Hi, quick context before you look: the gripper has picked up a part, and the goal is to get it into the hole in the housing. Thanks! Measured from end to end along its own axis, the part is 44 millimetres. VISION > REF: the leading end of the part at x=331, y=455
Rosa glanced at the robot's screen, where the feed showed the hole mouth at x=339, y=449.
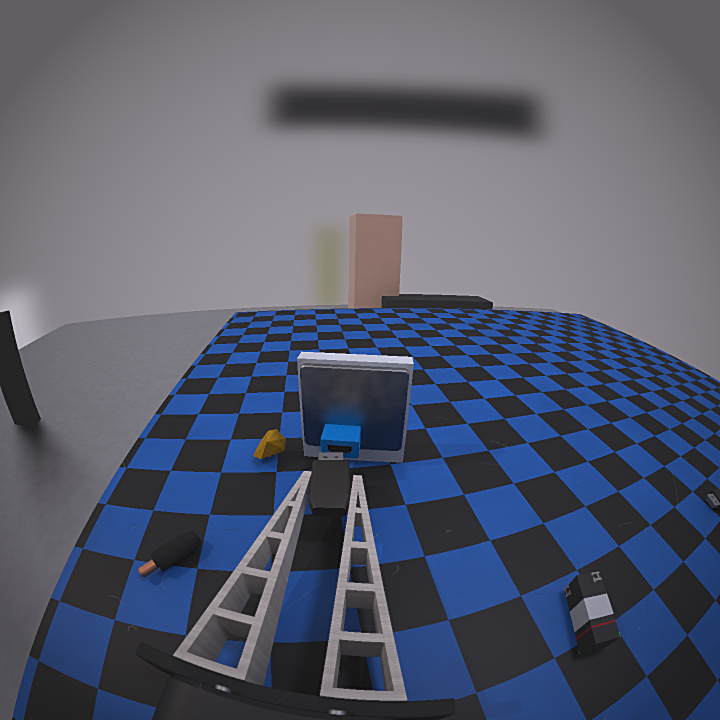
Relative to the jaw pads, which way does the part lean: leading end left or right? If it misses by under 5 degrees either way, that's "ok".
left

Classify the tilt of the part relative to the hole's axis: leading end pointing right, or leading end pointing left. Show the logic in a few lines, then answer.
Leading end at x=331, y=455
30 mm back along its center line: x=329, y=491
If it were straight, that would be at x=322, y=490
The difference has a component of 7.0 px right
At about 1.95 px/mm, that's 7.0 / 1.95 = 3.6 mm
Its tail end leans asin(3.6 / 30) = 7° that way, so its leading end points left
=> left

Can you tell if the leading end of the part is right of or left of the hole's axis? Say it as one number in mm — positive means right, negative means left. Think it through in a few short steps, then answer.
Leading end at x=331, y=455, hole at x=339, y=449
Gap along the axis ≈ 6.5 mm
Pushed straight in, it lands at x=332, y=448
Its miss has a component of 6.8 px left
Scale that way ≈ 1.66 px/mm
Offset = 6.8 / 1.66 = 4.1 mm
=> -4.1
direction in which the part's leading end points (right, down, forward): [-0.05, -0.38, 0.92]
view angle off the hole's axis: 39 degrees
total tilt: 7 degrees
